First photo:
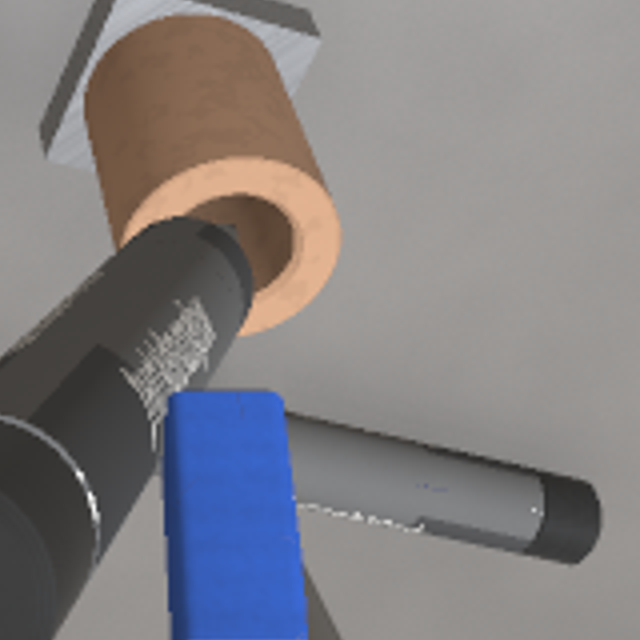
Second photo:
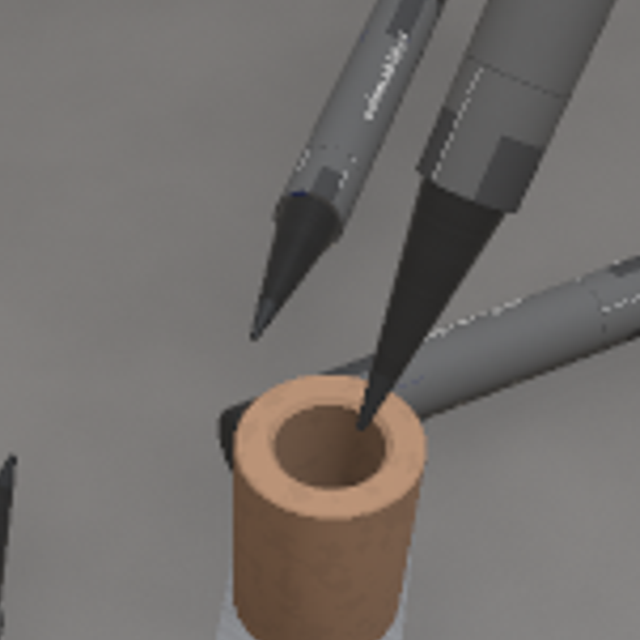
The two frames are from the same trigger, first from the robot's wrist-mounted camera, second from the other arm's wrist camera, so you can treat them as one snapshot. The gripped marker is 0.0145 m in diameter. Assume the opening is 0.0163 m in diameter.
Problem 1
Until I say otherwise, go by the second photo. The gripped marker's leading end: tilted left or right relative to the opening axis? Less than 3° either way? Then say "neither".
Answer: left

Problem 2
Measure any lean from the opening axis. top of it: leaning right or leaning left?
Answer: right
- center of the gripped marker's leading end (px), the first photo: (230, 228)
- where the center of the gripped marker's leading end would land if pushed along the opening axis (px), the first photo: (228, 223)

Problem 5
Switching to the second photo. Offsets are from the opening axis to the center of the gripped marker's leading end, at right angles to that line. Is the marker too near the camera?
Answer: No
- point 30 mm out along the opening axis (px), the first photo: (284, 418)
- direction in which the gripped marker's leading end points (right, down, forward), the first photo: [0.23, -0.10, 0.97]
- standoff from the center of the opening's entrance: 1.1 mm
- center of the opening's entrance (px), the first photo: (231, 253)
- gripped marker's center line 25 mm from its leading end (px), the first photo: (198, 268)
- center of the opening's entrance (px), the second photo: (330, 442)
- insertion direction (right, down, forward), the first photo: [-0.11, -0.53, 0.84]
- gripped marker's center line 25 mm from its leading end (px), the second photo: (435, 260)
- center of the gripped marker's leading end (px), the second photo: (360, 428)
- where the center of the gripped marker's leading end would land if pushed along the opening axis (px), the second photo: (359, 434)

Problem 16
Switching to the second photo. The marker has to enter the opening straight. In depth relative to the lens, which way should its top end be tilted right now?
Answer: Toward the lens

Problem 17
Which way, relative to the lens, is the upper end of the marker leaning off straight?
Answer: Away from the lens
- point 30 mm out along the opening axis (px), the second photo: (346, 274)

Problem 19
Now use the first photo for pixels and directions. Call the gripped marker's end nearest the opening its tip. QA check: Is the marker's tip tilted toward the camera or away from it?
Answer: The tip is tilted 31° away from the camera.
